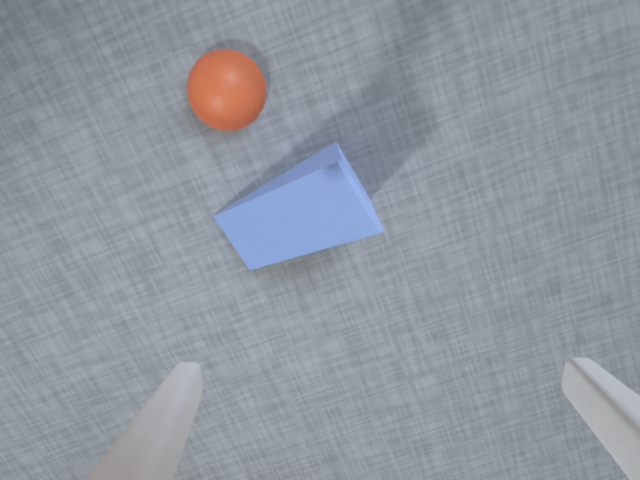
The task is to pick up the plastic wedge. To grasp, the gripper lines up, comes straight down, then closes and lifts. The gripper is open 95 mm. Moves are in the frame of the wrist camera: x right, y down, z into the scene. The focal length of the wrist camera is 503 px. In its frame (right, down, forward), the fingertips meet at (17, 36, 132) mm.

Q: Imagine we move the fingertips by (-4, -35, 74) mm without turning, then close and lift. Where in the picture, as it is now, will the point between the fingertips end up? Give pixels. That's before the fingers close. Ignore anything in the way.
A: (351, 242)

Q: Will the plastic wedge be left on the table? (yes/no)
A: yes
